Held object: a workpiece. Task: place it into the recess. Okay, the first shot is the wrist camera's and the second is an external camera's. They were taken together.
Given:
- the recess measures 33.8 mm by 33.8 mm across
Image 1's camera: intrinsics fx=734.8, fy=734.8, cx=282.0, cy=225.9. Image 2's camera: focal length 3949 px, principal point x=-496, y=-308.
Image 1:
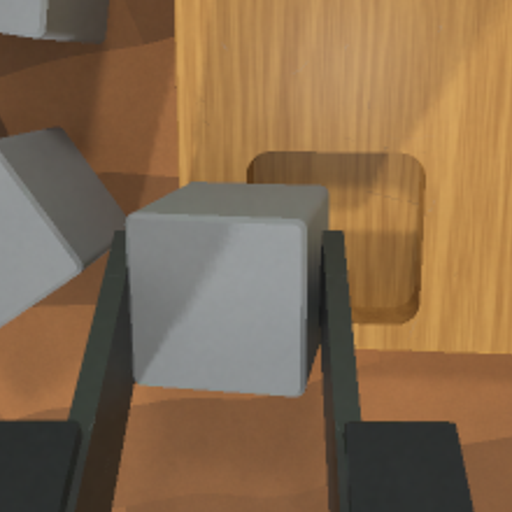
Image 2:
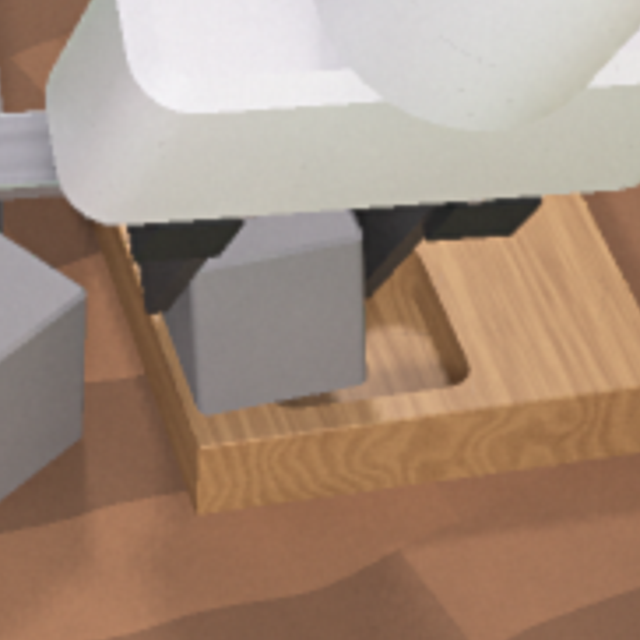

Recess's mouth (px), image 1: x=334, y=239
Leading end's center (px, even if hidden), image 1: x=257, y=253
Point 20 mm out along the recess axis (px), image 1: x=332, y=267
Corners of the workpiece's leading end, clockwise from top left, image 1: x=190, y=184, x=325, y=189, x=323, y=322, x=193, y=314
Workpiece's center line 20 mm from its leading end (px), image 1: x=233, y=283
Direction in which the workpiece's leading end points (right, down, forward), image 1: [0.16, -0.21, 0.96]
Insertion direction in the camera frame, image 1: [0.08, -0.21, 0.97]
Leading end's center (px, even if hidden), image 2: x=260, y=342
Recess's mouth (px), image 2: x=343, y=323
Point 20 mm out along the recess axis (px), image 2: x=350, y=232
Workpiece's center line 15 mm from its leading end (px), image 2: x=257, y=275
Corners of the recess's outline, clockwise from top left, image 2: x=214, y=266, x=413, y=239, x=478, y=383, x=271, y=412
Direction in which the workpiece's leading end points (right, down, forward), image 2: [0.15, 0.80, 0.58]
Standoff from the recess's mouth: 1.2 mm
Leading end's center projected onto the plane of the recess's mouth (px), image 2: x=260, y=348
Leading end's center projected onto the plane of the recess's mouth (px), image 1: x=258, y=252

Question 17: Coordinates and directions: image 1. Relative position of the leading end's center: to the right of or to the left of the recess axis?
Left

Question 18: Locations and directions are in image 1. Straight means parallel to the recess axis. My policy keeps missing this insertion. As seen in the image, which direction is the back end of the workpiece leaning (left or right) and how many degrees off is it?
Left, 5 degrees

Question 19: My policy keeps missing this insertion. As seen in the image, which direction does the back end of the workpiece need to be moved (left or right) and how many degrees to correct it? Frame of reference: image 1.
Right, 5 degrees

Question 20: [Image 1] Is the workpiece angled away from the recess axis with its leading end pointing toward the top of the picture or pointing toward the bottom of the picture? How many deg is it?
0 deg

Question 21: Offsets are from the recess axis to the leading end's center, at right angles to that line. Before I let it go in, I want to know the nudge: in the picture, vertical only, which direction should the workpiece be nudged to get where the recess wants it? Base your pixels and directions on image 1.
Up

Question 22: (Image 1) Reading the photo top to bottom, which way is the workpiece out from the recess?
Toward the bottom

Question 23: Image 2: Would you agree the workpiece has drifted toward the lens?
Yes

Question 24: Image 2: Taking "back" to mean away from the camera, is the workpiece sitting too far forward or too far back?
too far forward
